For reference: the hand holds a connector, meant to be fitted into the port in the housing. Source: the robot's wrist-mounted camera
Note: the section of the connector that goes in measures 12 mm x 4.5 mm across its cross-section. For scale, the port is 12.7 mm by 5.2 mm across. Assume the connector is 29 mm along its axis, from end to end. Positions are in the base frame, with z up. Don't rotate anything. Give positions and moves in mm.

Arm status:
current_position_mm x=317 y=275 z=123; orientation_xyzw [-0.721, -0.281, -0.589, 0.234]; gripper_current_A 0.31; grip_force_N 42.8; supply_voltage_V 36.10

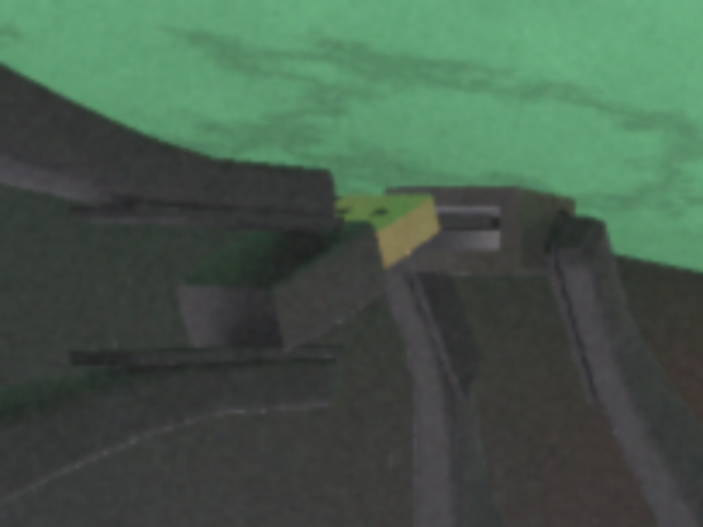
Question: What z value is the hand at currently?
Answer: 123 mm
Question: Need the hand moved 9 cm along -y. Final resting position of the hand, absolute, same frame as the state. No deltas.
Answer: x=317 y=185 z=123
